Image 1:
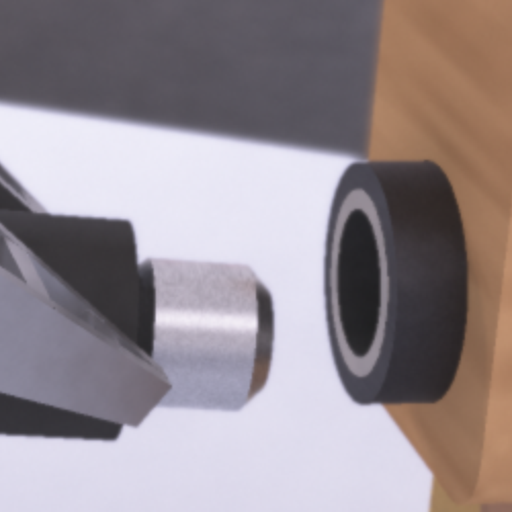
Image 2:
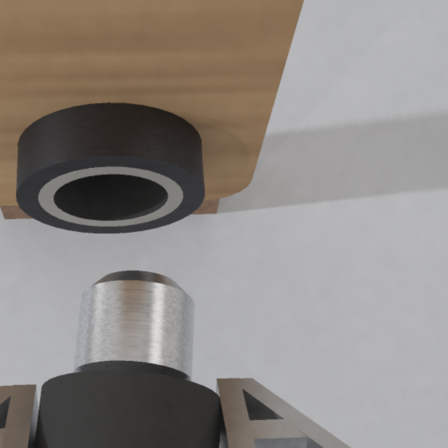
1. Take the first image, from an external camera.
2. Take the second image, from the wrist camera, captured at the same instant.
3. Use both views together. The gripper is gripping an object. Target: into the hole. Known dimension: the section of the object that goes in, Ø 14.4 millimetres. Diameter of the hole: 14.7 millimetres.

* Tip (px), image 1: [263, 339]
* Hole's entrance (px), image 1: [358, 283]
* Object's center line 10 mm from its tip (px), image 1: [161, 332]
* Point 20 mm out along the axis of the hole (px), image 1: [160, 286]
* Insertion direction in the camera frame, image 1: [0.94, -0.02, 0.33]
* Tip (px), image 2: [139, 285]
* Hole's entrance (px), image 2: [111, 198]
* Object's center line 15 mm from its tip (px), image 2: [130, 405]
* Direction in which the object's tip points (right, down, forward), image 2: [0.06, -0.86, 0.51]
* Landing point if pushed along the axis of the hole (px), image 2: [136, 211]
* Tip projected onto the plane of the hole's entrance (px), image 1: [364, 336]
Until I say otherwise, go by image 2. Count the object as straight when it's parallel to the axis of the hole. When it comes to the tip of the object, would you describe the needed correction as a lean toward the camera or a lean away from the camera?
Toward
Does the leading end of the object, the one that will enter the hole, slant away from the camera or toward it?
away
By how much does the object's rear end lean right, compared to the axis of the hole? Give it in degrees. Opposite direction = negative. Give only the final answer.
-6
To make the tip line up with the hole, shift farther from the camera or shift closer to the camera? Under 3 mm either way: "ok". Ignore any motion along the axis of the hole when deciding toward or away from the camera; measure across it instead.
Closer
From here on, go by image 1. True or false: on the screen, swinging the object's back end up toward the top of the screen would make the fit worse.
True
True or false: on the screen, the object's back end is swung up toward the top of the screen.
True
